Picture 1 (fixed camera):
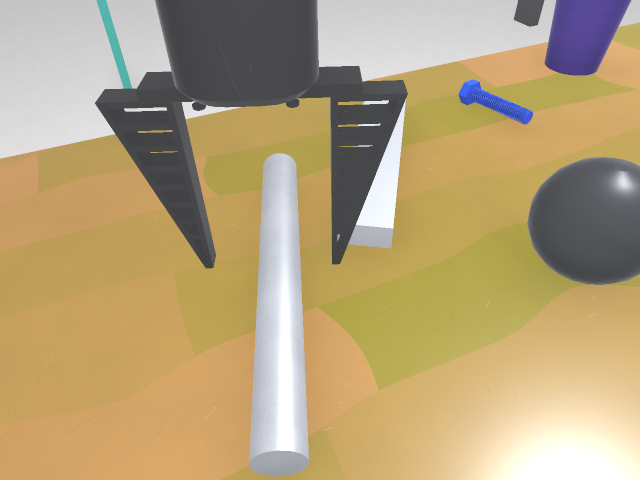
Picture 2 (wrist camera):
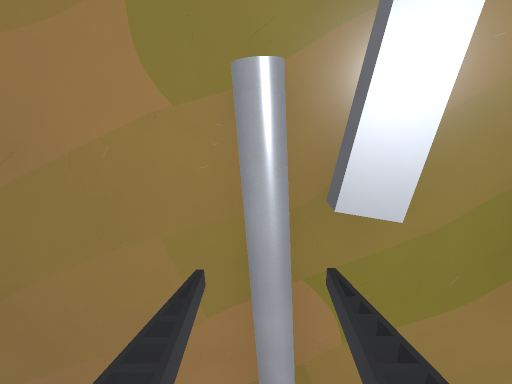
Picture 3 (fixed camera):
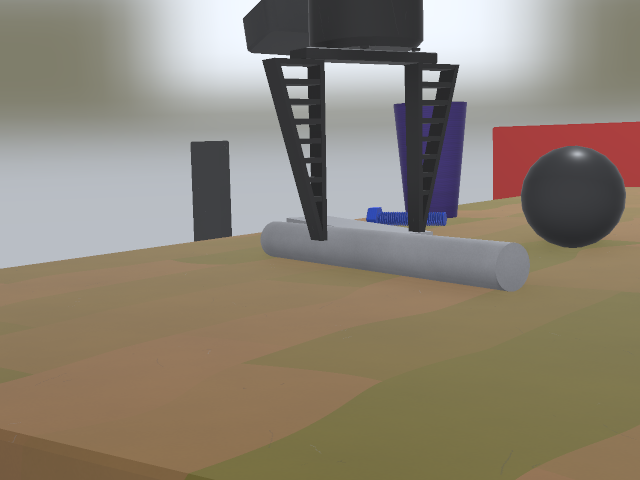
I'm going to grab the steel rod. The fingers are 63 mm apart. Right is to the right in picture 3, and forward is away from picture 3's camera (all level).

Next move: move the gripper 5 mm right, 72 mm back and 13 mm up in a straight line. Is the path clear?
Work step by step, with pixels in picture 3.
Path of the gripper's tip: (369, 235) to (386, 221)
Height above the table: 20 mm to 34 mm
Nothing is in the way.
Answer: Yes
